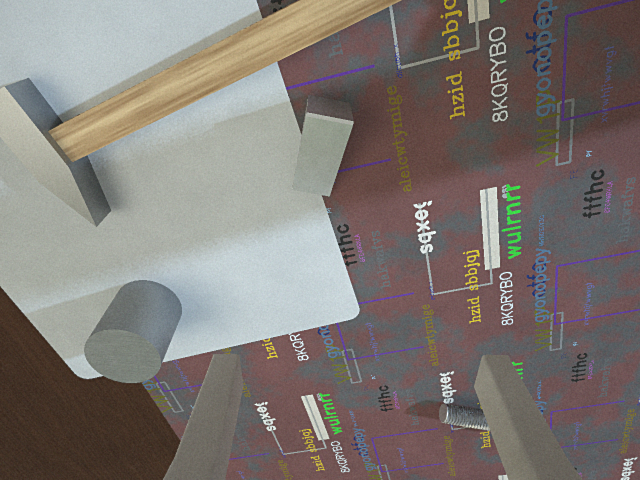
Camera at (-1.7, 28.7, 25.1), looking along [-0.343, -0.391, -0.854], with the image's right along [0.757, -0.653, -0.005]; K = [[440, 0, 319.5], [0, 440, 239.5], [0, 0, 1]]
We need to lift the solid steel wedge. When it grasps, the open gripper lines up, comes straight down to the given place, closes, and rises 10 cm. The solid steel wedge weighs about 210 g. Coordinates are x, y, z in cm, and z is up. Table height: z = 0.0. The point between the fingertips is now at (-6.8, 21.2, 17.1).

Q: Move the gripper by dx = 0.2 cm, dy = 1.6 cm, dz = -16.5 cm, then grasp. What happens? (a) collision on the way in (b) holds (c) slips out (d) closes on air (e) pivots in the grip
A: b
